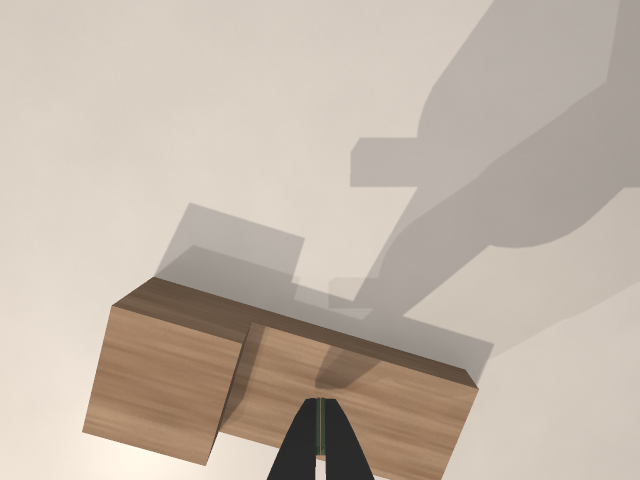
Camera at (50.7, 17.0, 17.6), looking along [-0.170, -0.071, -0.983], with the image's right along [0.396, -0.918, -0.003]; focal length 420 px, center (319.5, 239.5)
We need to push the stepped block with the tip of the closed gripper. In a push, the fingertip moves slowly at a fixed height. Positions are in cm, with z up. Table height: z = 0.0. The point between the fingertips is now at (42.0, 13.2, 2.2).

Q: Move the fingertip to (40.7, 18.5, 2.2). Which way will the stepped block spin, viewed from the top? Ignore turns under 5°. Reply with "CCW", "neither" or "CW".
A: neither
